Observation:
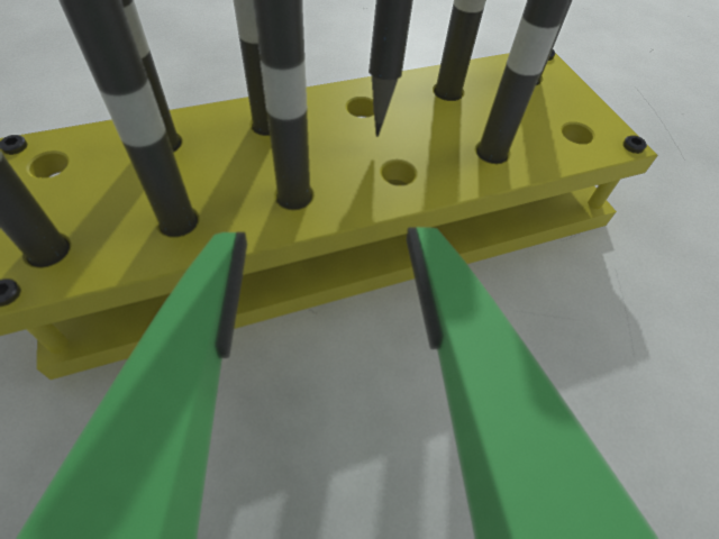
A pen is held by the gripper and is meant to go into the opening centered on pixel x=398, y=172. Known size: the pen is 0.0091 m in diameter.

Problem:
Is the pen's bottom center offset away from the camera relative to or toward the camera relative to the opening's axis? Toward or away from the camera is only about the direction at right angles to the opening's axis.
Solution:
away
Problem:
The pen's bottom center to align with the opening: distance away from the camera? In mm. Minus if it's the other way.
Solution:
-9.6
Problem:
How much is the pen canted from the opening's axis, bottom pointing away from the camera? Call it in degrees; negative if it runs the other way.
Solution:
-13
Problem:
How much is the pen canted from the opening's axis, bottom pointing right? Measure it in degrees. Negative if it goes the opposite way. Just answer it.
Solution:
-1
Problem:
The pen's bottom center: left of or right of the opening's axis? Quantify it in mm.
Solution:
7.6 mm left
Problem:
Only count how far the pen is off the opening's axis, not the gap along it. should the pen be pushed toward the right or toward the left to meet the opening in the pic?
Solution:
toward the right
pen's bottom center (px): [377, 136]
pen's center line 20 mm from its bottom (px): [385, 67]
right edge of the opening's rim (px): [415, 174]
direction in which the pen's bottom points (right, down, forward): [-0.09, 0.74, 0.67]
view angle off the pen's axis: 63°
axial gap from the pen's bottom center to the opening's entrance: 4.1 mm
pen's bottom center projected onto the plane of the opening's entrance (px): [376, 146]
